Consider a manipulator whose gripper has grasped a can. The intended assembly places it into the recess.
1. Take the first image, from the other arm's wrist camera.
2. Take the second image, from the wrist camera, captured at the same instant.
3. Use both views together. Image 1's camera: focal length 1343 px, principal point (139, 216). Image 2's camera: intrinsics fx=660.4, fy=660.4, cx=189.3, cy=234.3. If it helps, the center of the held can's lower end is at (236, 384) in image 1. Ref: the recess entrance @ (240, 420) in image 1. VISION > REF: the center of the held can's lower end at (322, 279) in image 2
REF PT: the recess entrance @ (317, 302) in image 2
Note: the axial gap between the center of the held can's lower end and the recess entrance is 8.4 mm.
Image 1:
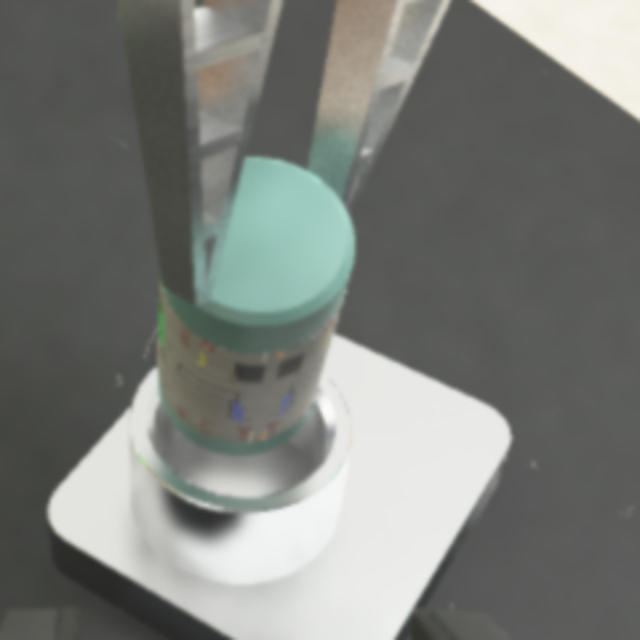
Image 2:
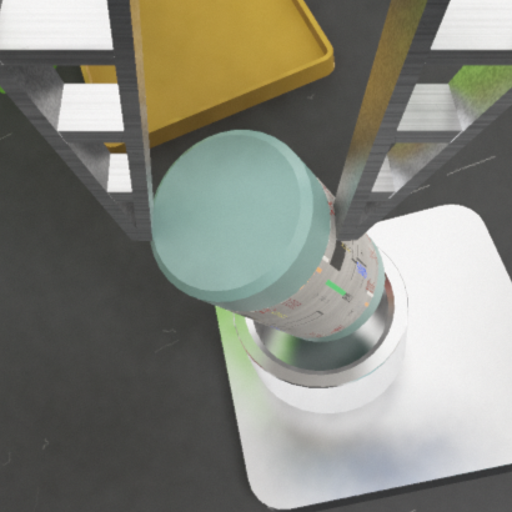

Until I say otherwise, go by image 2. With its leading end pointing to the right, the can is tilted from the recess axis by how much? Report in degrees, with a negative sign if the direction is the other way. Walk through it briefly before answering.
Leading end at (322, 279)
50 mm back along its center line: (264, 239)
If it were straight, that would be at (306, 195)
The difference has a component of 49.2 px to the left
At about 3.99 px/mm, that's 49.2 / 3.99 = 12.3 mm
Its top leans asin(12.3 / 50) = 14° that way, so its leading end points to the right
Answer: 14

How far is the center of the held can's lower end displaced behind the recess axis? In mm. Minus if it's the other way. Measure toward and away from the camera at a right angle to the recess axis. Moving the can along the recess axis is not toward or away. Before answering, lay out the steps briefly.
Image 2: leading end at (322, 279), recess at (317, 302)
Image 1: leading end at (236, 384), recess at (240, 420)
Let g be the gap along the axis, d the offset away from image 2's camera, and s the offset to the right in image 2
s ≈ 2.9 mm
In image 2 it looks 7.0 mm out along the axis: 0.4 g + 0.92 d - 0.02 s = 7.0
In image 1 it looks 8.9 mm out along the axis: 0.65 g + 0.39 d + 0.65 s = 8.9
Solving: g = 8.4 mm, d = 4.0 mm
Answer: 4.0

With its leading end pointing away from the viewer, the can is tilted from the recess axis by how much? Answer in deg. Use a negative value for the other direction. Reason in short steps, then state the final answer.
Leading end at (322, 279)
50 mm back along its center line: (264, 239)
If it were straight, that would be at (306, 195)
The difference has a component of 30.5 px toward the viewer
At about 3.37 px/mm, that's 30.5 / 3.37 = 9.1 mm
Its top leans asin(9.1 / 50) = 10° that way, so its leading end points away from the viewer
Answer: 10

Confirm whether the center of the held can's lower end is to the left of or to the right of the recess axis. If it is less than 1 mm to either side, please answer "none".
Right
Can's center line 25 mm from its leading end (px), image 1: (242, 341)
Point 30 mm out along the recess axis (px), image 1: (247, 338)
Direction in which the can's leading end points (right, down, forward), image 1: [0.00, 0.51, 0.86]
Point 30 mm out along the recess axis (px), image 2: (308, 261)
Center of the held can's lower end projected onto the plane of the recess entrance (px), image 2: (324, 290)
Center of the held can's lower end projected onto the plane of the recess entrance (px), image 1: (234, 406)
